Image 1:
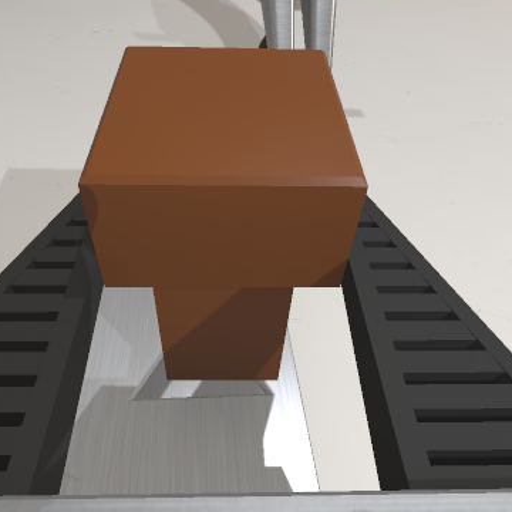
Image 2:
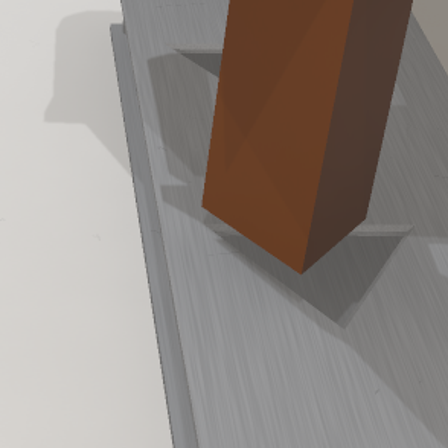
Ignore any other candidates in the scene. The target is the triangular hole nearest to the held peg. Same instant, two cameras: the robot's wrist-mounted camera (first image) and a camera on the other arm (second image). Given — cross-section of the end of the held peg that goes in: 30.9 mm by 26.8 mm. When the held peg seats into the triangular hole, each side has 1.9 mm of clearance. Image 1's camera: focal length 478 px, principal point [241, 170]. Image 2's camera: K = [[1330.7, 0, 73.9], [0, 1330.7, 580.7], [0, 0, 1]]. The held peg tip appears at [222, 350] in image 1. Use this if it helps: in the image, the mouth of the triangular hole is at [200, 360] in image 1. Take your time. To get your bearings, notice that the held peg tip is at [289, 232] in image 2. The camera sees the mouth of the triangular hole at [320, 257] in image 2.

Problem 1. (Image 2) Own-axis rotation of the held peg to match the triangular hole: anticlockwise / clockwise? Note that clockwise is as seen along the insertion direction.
Anticlockwise

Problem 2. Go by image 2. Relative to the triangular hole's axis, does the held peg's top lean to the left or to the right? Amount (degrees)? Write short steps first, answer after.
Tip at [289, 232]
30 mm back along its center line: [319, 62]
If it were straight, that would be at [314, 69]
The difference has a component of 3.8 px to the right
At about 6.05 px/mm, that's 3.8 / 6.05 = 0.6 mm
Its top leans asin(0.6 / 30) = 1° that way, so its tip points to the left
=> Right, 1°

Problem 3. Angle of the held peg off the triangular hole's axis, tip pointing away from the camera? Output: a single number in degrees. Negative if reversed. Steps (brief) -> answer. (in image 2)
Tip at [289, 232]
30 mm back along its center line: [319, 62]
If it were straight, that would be at [314, 69]
The difference has a component of 9.1 px further from the camera
At about 2.51 px/mm, that's 9.1 / 2.51 = 3.6 mm
Its top leans asin(3.6 / 30) = 7° that way, so its tip points nearer to the camera
=> -7
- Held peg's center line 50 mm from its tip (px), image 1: [224, 237]
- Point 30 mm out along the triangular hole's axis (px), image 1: [203, 291]
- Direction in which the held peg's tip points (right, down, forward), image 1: [-0.03, 0.75, 0.66]
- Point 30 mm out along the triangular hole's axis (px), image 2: [348, 99]
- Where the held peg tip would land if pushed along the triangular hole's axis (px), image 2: [285, 256]
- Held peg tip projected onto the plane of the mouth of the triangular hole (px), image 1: [222, 360]
